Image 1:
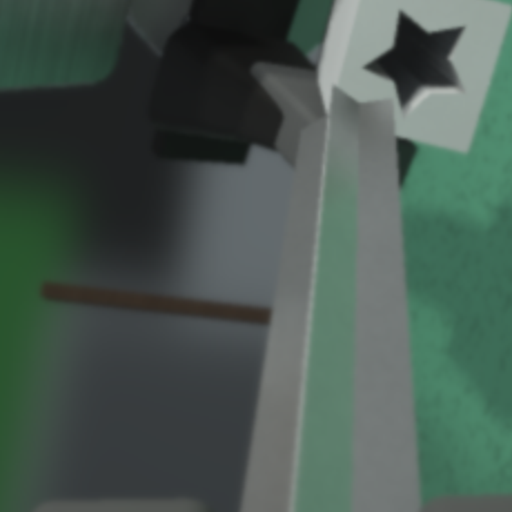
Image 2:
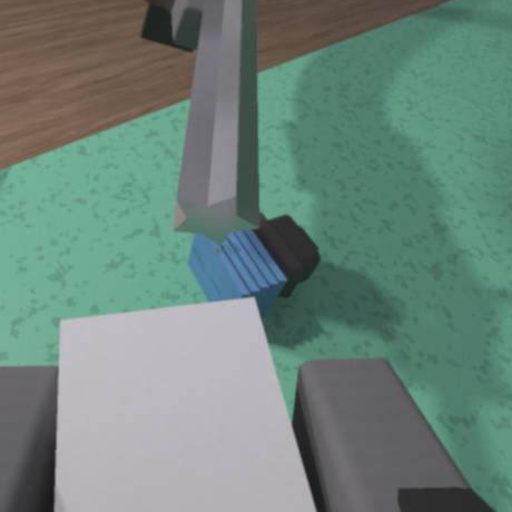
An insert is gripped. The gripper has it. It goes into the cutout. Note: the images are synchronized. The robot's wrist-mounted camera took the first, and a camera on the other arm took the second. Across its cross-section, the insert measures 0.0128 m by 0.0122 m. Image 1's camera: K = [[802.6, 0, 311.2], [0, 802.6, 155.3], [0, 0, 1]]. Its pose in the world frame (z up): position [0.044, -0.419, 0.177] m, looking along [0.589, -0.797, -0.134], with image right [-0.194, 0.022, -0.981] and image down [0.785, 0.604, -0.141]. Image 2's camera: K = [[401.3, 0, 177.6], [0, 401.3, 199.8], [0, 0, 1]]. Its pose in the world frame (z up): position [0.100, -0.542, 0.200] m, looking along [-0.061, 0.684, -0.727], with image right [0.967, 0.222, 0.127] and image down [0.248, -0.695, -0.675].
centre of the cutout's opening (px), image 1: [419, 63]
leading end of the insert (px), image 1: [352, 127]
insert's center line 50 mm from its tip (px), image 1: [341, 422]
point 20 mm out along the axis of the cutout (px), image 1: [446, 87]
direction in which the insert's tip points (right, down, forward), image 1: [0.06, -0.48, 0.87]
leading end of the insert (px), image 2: [212, 221]
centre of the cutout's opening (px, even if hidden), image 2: [158, 341]
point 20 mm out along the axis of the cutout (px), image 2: [144, 221]
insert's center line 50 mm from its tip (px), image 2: [225, 31]
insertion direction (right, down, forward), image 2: [0.15, 0.78, -0.61]
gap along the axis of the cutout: 13 mm
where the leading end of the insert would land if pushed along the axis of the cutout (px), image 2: [233, 306]
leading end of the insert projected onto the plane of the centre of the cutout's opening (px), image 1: [345, 108]
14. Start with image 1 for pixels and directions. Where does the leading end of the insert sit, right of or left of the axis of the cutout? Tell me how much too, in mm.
left, 11 mm
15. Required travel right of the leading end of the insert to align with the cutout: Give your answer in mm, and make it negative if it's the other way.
11
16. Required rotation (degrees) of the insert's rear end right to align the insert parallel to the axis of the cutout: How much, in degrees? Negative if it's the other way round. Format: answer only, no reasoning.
5
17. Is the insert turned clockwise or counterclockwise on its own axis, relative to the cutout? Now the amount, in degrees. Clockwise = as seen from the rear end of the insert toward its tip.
counterclockwise, 1°
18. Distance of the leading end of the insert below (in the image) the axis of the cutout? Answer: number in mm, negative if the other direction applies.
7
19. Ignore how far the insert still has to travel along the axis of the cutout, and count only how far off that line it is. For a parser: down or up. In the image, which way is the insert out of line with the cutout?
down
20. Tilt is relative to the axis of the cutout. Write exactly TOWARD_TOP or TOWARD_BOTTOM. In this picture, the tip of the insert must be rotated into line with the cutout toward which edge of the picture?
TOWARD_BOTTOM
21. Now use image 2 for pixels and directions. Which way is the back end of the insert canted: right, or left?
It's canted right.
